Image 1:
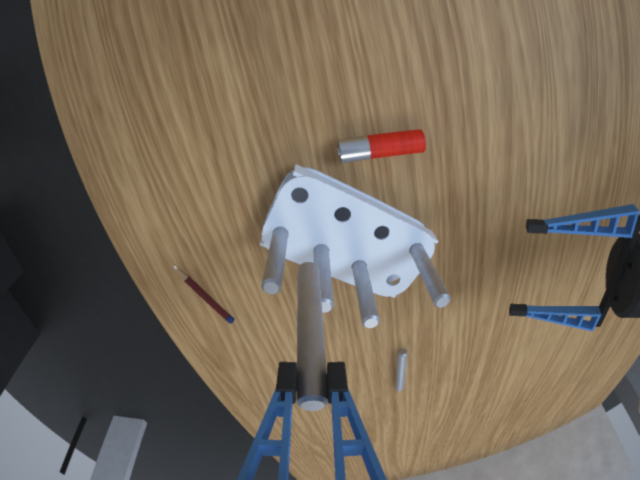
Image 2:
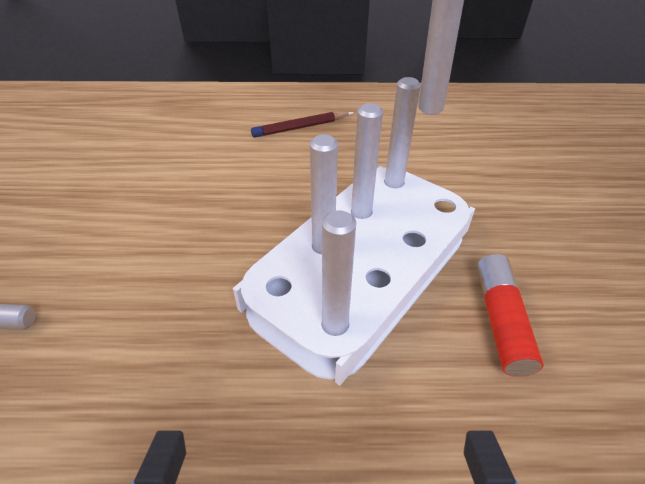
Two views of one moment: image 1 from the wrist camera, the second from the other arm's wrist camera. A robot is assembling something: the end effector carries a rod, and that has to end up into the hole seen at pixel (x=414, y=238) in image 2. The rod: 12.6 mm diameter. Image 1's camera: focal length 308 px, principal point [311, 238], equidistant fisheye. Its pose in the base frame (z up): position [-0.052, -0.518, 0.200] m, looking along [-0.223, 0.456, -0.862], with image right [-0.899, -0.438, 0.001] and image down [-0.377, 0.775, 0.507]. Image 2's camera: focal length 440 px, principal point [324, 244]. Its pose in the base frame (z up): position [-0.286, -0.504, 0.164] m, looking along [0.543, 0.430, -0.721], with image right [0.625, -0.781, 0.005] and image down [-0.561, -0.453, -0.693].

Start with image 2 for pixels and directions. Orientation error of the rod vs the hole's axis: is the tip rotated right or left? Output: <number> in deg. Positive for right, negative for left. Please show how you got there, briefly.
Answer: Tip at [430, 110]
30 mm back along its center line: [440, 49]
If it were straight, that would be at [442, 49]
The difference has a component of 2.1 px left
At about 2.27 px/mm, that's 2.1 / 2.27 = 0.9 mm
Its tail end leans asin(0.9 / 30) = 2° that way, so its tip points right
So: 2

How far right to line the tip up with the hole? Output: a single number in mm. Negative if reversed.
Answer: 5.1

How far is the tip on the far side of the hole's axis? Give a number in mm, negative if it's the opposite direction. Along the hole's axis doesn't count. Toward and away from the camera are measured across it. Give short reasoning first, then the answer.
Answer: Image 2: tip at [430, 110], hole at [414, 238]
Image 1: tip at [308, 268], hole at [342, 214]
Let g be the gap along the axis, d the offset away from image 2's camera, and s the offset to the right in image 2
s ≈ -5.1 mm
In image 2 it looks 64.2 mm out along the axis: 0.72 g + 0.7 d + 0.01 s = 64.2
In image 1 it looks -25.9 mm across the axis (right is positive): -0.96 d + 0.27 s = -25.9
Solving: g = 64.4 mm, d = 25.5 mm
So: 25.5
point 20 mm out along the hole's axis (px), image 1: [345, 227]
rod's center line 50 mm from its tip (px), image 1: [310, 333]
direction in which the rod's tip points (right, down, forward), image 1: [-0.03, -0.53, 0.84]
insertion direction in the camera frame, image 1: [0.00, -0.51, 0.86]
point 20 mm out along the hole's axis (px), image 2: [420, 212]
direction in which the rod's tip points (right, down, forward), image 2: [0.03, 0.68, 0.73]
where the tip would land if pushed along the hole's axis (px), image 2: [411, 208]
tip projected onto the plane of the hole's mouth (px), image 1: [309, 219]

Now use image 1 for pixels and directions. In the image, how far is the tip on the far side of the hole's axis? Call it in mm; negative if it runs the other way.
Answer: 1.1
